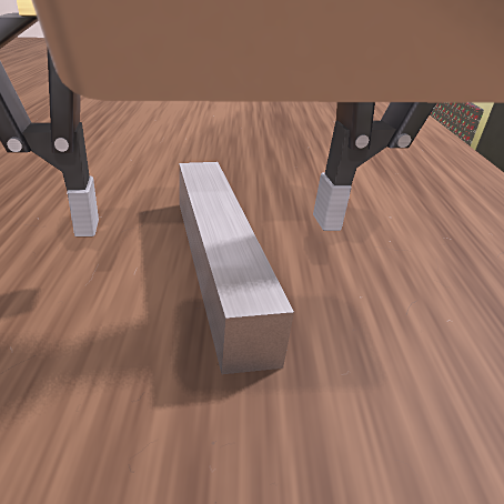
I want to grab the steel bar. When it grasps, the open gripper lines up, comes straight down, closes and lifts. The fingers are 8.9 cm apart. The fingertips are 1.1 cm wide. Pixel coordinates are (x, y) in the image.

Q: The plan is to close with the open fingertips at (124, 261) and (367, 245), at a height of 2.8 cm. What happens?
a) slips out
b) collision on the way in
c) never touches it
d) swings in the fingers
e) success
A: c
